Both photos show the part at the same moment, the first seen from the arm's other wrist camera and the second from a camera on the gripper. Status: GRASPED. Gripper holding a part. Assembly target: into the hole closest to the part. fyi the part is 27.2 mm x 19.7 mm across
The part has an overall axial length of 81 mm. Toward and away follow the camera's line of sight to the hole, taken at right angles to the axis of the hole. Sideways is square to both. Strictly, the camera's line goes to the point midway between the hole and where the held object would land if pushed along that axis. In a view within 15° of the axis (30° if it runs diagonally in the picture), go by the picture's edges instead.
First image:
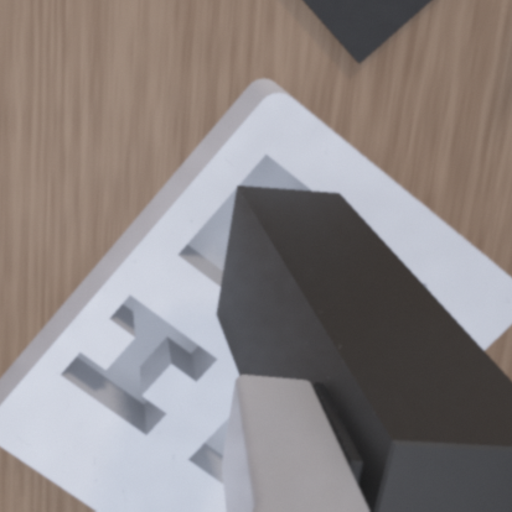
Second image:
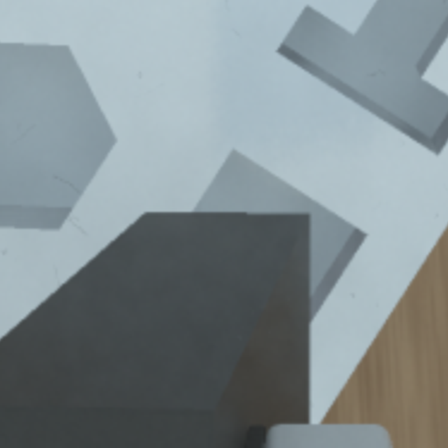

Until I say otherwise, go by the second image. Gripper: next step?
Swing the part's rear end 4 deg to the right and 3 deg toward the bottom of the picture, pivoting on its leading end. Turn it 33 deg clockwise, as seen from its rear end. Move the part 0.7 mm to the right and 1.3 mm toward the top of the picture. Then slide it straight in.
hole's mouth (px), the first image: [258, 234]
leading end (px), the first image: [275, 254]
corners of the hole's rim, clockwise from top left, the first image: [266, 153], [340, 213], [250, 310], [177, 254]
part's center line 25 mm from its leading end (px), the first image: [311, 314]
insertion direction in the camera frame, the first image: [0.02, -0.31, 0.95]
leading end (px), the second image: [227, 327]
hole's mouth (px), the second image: [241, 283]
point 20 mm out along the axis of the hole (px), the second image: [231, 327]
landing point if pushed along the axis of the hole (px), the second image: [235, 293]
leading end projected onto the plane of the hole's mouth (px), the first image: [262, 228]

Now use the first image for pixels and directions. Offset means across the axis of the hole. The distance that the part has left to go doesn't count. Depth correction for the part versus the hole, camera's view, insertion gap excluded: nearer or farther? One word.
farther
